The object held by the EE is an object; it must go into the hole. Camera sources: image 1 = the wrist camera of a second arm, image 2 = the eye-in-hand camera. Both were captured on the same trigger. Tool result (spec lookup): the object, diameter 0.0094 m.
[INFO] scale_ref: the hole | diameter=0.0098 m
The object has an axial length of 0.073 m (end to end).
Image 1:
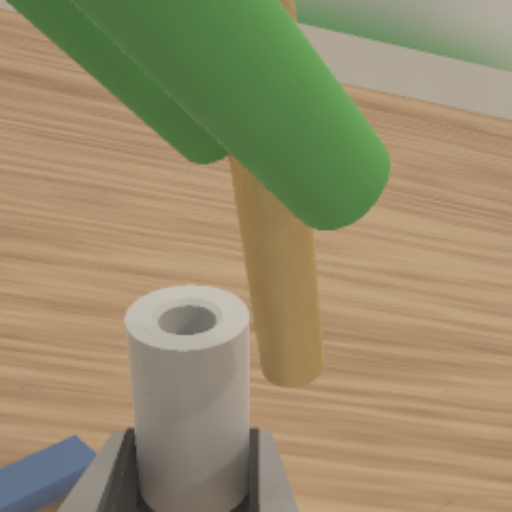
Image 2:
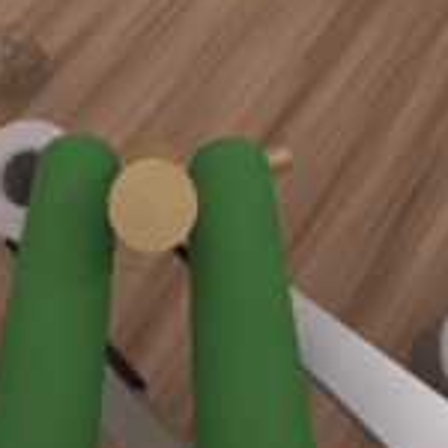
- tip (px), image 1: (292, 363)
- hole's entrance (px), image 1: (187, 315)
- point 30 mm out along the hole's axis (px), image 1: (178, 142)
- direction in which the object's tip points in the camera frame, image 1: [0.11, 0.73, 0.67]
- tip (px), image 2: (153, 167)
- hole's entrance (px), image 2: (26, 177)
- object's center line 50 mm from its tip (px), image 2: (153, 189)
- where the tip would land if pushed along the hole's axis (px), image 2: (154, 169)
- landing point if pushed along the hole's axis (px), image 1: (292, 370)
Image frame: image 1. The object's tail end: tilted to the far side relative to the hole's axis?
no
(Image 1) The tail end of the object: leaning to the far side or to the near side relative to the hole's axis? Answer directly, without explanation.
near side
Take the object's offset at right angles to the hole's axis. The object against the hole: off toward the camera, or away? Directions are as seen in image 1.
toward the camera
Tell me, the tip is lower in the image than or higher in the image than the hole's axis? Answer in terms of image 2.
higher
